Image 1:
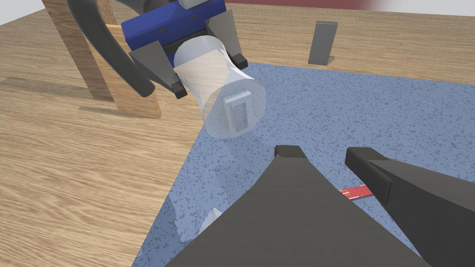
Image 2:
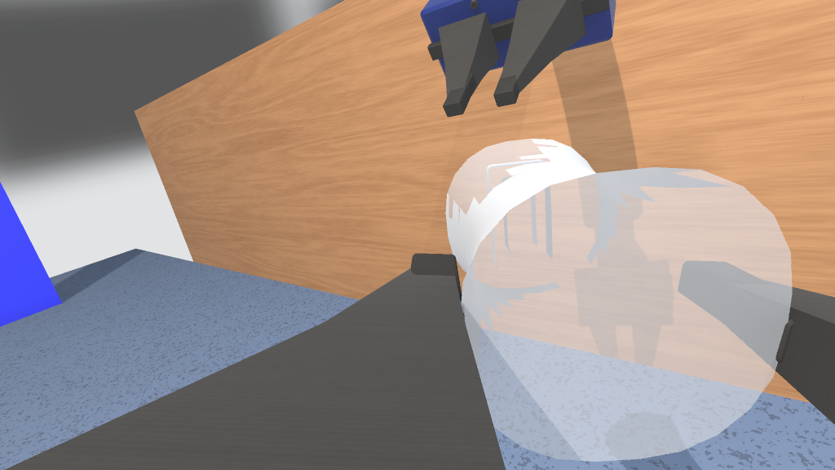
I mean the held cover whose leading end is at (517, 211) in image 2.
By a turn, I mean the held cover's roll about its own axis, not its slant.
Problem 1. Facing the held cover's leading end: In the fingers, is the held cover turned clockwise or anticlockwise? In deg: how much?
7.3° clockwise
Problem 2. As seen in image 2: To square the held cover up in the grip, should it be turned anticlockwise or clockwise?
clockwise
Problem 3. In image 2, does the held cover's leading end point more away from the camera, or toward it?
away
